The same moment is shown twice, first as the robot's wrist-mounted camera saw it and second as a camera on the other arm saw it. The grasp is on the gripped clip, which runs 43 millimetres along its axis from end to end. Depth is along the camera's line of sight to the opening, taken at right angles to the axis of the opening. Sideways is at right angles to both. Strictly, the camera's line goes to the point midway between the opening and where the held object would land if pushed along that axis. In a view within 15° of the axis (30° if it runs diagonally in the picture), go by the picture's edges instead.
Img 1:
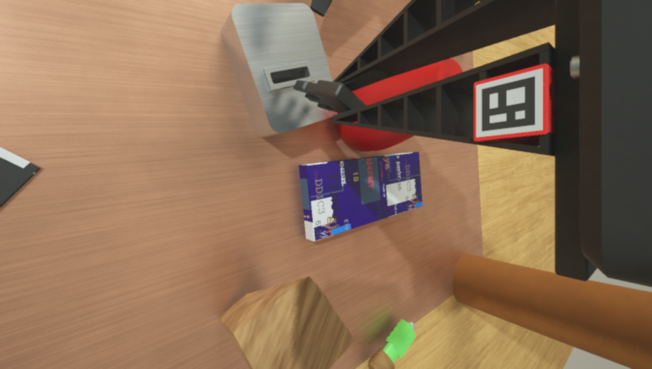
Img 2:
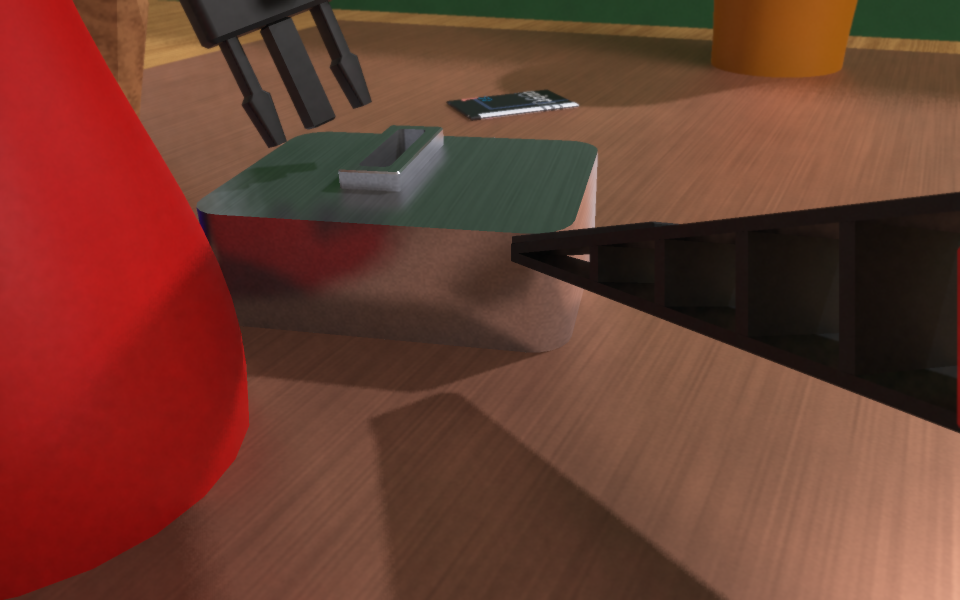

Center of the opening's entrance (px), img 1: (291, 74)
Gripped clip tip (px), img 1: (309, 94)
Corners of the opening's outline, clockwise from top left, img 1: (269, 72), (307, 65), (310, 76), (273, 84)
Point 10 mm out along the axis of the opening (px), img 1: (298, 69)
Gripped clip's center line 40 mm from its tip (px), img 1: (351, 104)
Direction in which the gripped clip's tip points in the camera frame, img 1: [-0.63, -0.35, 0.70]
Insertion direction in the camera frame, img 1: [-0.58, -0.01, 0.81]
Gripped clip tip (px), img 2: (321, 124)
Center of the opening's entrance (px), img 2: (394, 146)
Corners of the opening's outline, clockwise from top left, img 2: (357, 165), (399, 128), (427, 129), (388, 167)
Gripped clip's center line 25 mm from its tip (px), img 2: (271, 16)
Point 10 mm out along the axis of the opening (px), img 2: (391, 103)
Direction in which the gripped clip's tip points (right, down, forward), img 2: [0.37, 0.87, 0.33]
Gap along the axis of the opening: 6 mm
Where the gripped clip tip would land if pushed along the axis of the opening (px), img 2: (324, 150)
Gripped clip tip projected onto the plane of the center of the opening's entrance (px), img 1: (304, 96)

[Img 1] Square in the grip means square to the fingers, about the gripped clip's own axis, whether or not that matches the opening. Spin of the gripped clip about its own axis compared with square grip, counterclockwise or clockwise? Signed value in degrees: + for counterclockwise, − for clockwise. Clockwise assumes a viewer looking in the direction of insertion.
-18.0

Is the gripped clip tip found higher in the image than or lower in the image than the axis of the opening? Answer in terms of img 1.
Lower

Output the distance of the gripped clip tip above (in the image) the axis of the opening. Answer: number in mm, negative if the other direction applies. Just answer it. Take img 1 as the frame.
-16

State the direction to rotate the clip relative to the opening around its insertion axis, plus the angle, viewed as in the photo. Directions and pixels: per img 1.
counterclockwise, 40.6°

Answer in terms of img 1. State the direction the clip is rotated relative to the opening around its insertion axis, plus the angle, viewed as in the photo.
clockwise, 40.6°

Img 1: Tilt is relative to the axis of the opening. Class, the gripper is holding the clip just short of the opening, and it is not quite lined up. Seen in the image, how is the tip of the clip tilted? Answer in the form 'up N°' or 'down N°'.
up 20.2°

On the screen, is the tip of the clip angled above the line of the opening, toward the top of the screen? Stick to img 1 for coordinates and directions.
Yes

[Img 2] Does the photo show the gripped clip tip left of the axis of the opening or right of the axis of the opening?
Left

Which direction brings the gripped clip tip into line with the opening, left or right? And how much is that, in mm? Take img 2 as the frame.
Right, 16 mm
